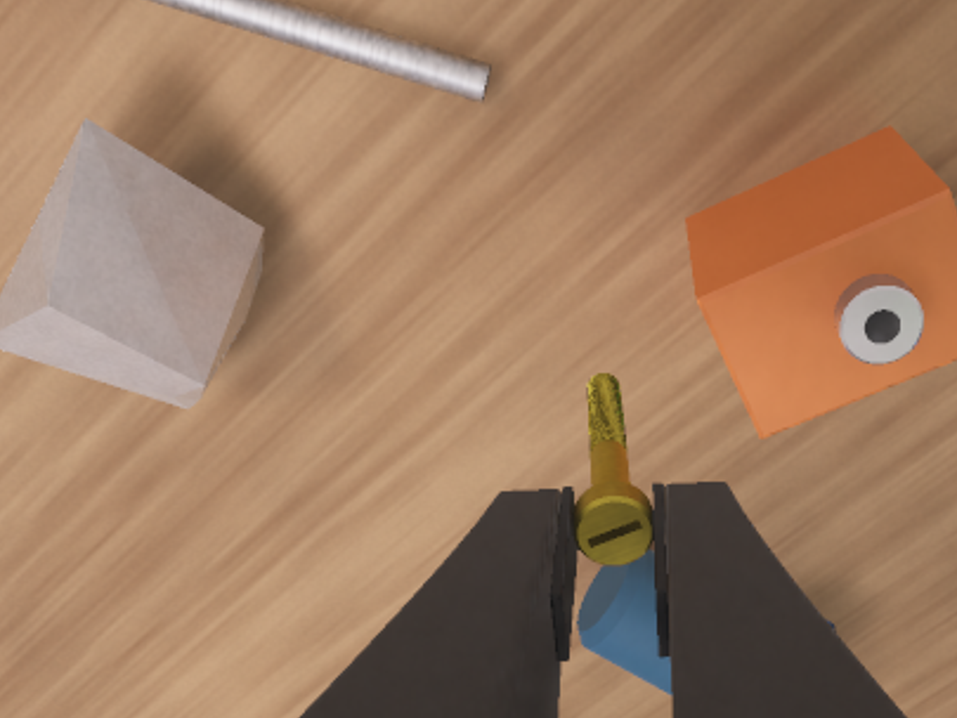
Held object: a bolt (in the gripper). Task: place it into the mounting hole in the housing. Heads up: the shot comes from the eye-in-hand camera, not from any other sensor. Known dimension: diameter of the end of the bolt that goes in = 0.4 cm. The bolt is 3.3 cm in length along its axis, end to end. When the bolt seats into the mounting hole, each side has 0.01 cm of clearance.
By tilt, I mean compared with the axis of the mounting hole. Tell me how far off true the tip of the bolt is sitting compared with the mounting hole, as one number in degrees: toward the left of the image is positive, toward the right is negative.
3°
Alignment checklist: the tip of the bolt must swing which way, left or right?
right
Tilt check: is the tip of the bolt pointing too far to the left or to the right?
left
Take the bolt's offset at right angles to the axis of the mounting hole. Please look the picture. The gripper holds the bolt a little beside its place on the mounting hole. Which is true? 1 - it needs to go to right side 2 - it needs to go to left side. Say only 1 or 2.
1
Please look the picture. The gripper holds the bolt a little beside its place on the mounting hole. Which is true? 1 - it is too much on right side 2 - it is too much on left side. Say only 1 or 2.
2
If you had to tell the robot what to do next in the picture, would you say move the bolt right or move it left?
I'd say move it right.
